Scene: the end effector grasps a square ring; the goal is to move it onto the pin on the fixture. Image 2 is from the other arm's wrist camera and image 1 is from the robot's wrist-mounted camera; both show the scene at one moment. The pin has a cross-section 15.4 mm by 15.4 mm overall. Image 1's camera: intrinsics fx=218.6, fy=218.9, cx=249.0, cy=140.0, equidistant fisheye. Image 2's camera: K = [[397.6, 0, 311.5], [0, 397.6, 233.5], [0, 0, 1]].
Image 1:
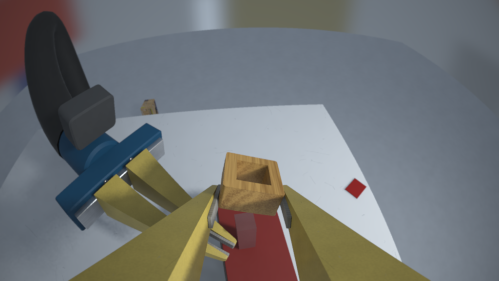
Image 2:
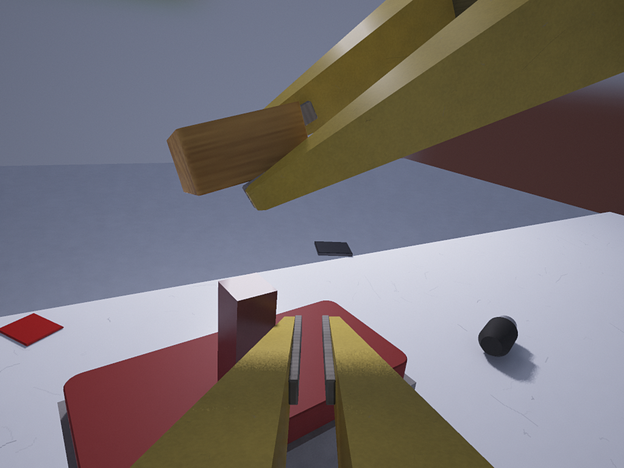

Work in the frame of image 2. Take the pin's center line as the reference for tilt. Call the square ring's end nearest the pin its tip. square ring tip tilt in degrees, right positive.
18
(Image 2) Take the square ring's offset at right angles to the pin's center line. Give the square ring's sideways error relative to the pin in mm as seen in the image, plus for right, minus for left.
-2.1 mm
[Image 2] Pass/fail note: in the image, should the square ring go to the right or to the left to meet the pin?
To the right
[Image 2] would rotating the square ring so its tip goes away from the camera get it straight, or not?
yes
